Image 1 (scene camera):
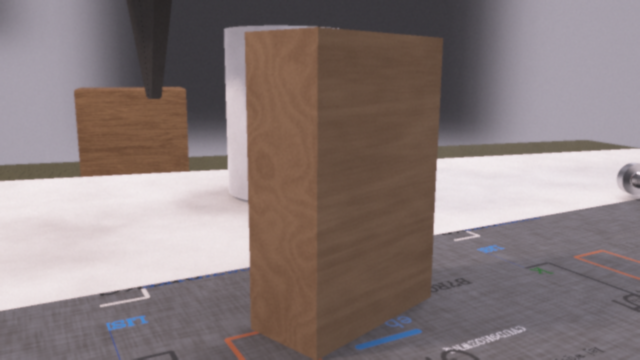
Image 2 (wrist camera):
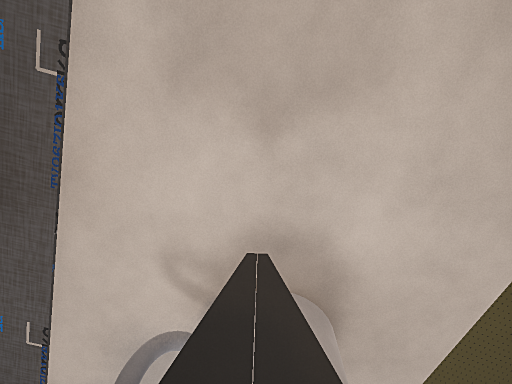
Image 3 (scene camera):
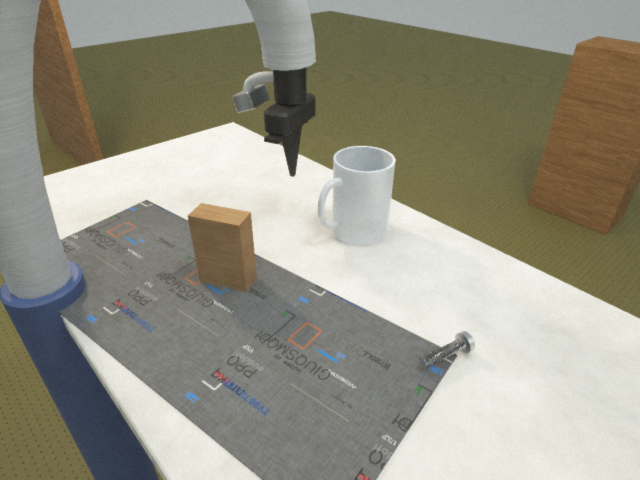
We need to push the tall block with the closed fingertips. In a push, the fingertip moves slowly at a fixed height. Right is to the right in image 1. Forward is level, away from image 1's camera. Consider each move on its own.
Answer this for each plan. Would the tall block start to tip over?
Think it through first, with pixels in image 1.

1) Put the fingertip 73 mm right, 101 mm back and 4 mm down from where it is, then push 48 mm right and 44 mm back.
Center of mass: (348, 180)
Path: (261, 123) to (396, 137)
The push is 66 mm up, and the edge of the base is 15 mm past the center of mass.
Tipping takes table friction over about 0.2, and most tables have more.
Answer: Yes.

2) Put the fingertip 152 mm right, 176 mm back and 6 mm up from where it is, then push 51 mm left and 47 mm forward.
Center of mass: (348, 180)
Path: (531, 112) to (334, 101)
The push is 77 mm up, and the edge of the base is 15 mm past the center of mass.
Tipping takes table friction over about 0.2, and most tables have more.
Answer: Yes.
